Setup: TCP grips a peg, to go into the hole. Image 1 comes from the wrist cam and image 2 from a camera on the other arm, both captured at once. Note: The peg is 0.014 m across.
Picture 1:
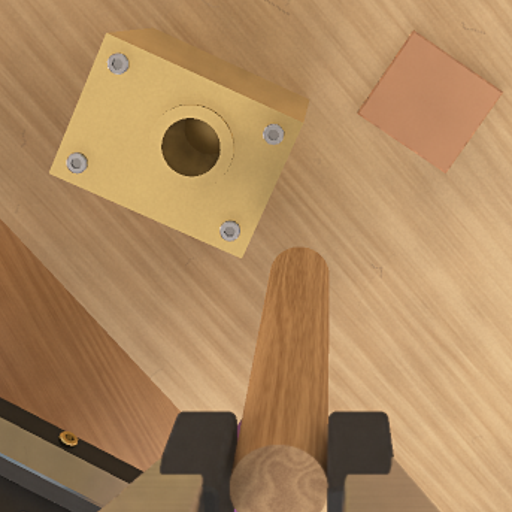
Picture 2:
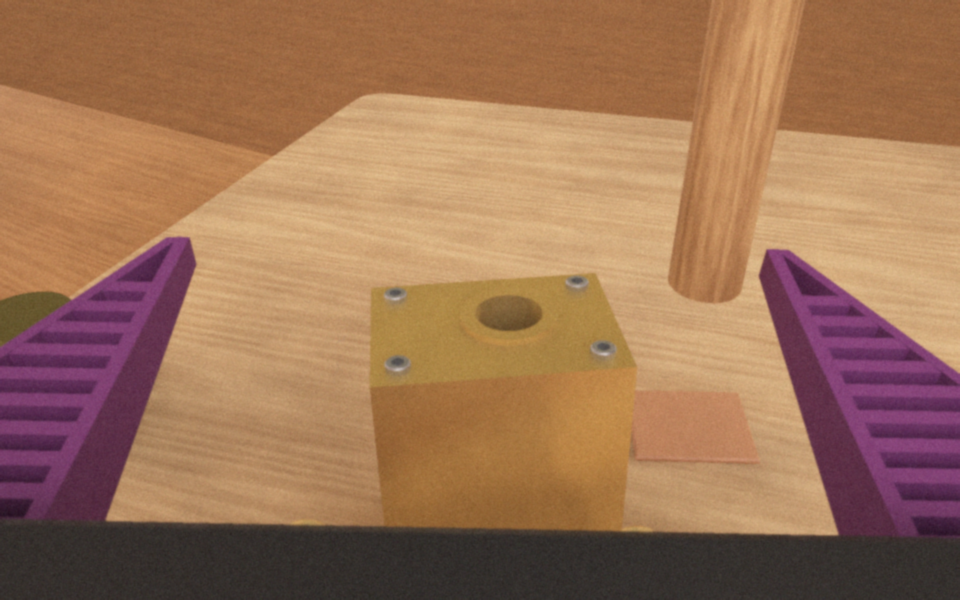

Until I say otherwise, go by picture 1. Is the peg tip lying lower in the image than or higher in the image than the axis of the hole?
Lower

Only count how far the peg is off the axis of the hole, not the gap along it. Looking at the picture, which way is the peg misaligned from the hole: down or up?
Down
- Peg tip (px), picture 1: (299, 275)
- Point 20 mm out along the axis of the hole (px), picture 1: (178, 160)
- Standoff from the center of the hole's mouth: 13.0 mm
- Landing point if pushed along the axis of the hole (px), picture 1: (301, 261)
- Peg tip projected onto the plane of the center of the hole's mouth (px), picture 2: (696, 338)
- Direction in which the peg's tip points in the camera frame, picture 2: [-0.01, 0.83, 0.56]
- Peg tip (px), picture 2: (704, 282)
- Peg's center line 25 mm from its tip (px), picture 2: (727, 163)
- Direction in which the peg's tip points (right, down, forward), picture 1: [0.00, -0.25, 0.97]
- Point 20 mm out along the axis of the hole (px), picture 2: (508, 227)
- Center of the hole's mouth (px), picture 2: (508, 312)
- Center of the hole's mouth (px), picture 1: (190, 147)

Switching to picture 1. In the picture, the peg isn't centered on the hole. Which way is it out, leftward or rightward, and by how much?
Rightward, 26.6 mm

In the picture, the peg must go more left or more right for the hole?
More left

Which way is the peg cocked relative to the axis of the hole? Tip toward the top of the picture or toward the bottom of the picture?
Up

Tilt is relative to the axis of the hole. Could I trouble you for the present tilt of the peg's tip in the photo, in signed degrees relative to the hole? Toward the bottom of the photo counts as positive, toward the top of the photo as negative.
-3.2°

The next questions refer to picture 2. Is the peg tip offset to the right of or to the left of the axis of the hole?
Right

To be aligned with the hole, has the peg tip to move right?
No
